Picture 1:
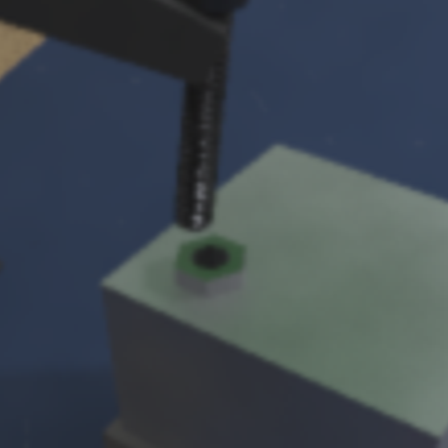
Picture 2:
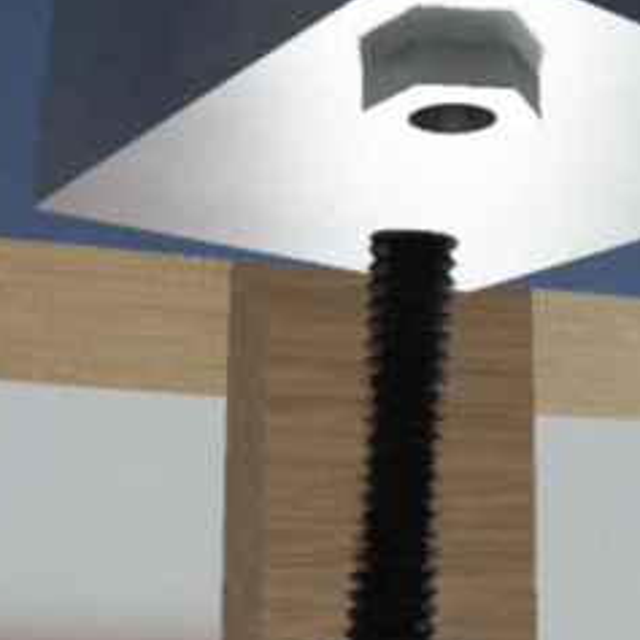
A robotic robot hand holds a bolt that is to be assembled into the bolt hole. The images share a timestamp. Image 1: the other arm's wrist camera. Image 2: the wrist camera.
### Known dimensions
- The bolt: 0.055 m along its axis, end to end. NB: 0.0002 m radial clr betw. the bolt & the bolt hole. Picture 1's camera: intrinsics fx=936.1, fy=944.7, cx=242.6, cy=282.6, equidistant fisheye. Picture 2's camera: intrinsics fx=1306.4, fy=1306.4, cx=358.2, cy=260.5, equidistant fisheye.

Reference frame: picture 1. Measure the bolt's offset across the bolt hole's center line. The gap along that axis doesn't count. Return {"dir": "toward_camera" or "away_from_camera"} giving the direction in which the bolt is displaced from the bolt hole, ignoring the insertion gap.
{"dir": "toward_camera"}
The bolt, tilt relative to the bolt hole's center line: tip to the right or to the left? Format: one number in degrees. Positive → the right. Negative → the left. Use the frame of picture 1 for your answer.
-6
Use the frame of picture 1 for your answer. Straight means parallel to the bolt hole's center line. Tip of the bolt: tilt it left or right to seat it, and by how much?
Right by 6°
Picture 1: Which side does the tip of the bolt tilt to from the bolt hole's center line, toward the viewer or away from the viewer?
Away
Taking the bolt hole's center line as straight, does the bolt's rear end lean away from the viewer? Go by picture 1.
No
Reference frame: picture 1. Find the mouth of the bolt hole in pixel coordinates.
(210, 257)
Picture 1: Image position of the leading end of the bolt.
(193, 220)
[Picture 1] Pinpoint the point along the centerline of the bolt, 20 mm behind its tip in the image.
(200, 135)
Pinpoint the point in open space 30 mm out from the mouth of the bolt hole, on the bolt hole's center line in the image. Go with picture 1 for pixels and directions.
(205, 130)
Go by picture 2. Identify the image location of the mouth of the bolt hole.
(452, 119)
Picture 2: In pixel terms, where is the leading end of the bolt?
(414, 236)
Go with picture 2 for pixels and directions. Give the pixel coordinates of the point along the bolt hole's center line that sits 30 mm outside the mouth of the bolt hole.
(456, 458)
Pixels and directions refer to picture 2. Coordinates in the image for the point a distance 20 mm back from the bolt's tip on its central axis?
(400, 475)
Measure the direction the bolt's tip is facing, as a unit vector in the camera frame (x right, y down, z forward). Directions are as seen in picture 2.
[0.06, -0.99, 0.15]
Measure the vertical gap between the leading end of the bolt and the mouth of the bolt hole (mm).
12
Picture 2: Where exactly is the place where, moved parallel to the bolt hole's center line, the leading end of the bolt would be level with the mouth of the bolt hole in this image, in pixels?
(413, 106)
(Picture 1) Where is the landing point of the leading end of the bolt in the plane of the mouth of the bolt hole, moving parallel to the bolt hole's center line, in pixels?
(196, 268)
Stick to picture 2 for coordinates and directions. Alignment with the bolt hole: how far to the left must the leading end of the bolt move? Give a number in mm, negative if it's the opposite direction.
-3
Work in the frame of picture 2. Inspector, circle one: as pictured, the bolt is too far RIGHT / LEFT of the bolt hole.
Left
